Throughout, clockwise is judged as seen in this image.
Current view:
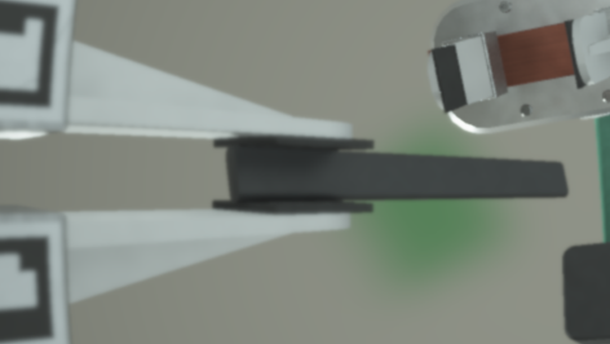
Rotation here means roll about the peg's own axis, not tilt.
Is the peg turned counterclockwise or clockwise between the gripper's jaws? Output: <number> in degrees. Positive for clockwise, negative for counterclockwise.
-15
